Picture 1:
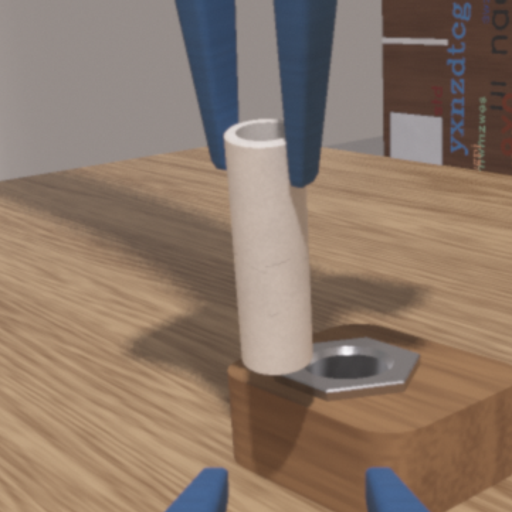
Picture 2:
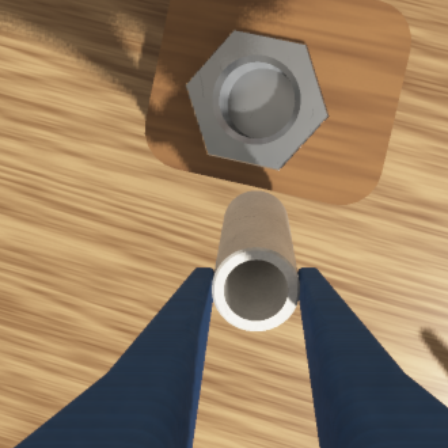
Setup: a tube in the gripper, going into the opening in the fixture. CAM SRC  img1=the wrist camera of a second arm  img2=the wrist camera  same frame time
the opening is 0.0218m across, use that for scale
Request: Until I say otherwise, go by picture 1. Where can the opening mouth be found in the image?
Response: (348, 362)
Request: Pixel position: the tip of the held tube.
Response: (277, 355)
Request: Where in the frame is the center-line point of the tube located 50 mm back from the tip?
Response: (266, 161)
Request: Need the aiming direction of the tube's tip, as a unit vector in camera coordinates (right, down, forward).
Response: [0.04, 0.84, 0.54]
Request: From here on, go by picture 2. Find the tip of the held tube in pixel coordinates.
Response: (256, 222)
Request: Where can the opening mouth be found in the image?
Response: (256, 99)
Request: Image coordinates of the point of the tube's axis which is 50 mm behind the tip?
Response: (256, 279)
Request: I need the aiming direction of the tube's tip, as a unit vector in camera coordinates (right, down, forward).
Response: [0.00, -0.21, 0.98]
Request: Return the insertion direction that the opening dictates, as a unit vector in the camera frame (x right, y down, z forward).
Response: [0.11, -0.07, 0.99]
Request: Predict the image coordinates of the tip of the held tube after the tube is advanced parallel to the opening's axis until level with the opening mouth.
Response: (261, 217)
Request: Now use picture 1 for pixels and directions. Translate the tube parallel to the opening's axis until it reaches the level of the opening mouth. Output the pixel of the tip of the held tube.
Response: (280, 405)
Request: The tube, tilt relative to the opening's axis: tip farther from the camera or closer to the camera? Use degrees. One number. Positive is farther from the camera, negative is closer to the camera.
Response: 10
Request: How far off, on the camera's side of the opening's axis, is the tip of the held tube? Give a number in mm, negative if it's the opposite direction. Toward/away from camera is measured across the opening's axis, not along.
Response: 28
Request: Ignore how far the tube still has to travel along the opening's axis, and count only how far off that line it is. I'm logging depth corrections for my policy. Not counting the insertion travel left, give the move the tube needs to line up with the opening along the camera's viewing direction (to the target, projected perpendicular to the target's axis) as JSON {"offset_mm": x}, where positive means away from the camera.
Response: {"offset_mm": 28}
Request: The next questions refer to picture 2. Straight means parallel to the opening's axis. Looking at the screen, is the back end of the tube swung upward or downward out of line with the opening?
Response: downward
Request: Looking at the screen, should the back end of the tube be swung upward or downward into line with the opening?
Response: upward
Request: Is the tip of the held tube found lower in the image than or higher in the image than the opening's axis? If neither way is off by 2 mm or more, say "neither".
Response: lower
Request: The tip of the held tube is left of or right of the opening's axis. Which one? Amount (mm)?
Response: right, 1 mm
